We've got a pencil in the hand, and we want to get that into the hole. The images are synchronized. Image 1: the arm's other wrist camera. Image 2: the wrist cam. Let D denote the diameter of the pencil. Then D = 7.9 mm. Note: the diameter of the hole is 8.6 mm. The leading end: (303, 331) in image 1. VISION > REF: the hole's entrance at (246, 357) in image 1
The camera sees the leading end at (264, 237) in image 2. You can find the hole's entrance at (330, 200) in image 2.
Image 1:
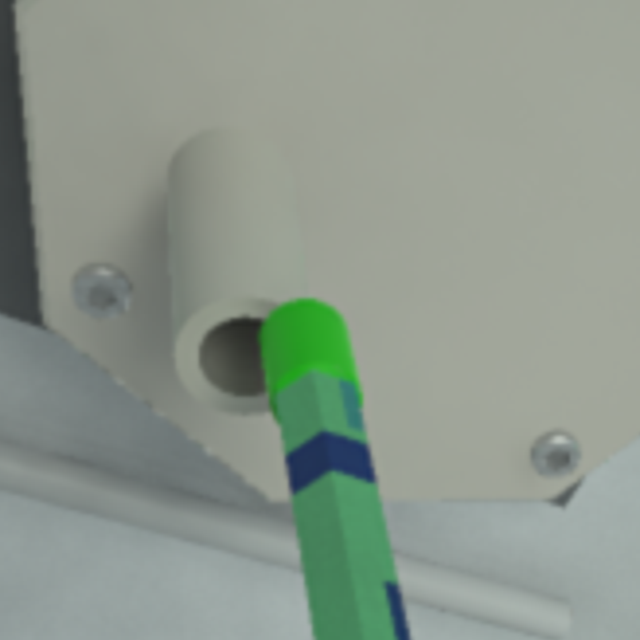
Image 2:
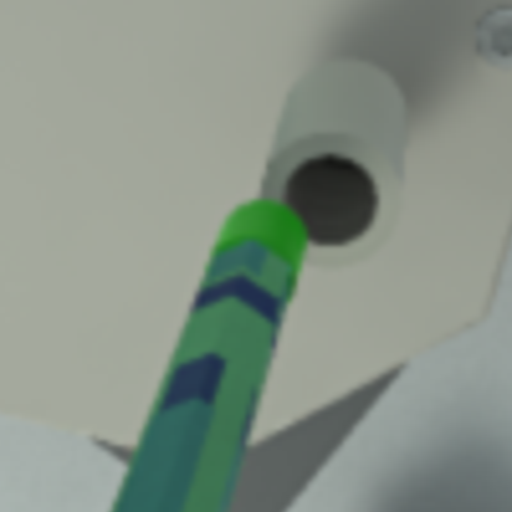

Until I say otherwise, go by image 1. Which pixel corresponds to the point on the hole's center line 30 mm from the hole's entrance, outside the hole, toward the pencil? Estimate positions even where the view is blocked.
(266, 574)
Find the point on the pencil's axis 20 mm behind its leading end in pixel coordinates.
(328, 463)
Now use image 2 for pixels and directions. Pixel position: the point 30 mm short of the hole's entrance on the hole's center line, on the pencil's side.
(311, 304)
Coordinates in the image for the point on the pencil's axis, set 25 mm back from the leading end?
(231, 335)
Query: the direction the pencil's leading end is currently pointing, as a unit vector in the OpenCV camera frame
[0.19, -0.35, 0.92]
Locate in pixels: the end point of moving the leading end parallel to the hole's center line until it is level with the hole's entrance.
(266, 231)
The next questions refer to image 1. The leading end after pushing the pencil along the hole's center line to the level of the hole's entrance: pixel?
(301, 318)
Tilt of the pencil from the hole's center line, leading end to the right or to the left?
left
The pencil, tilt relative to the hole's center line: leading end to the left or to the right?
left
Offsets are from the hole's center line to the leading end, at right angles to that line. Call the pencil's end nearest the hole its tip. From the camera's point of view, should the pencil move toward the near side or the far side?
Toward the far side.
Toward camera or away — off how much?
4 mm toward the camera.
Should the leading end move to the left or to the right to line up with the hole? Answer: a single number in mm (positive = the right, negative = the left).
-5
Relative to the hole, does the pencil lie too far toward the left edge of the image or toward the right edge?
It lies too far toward the right edge.
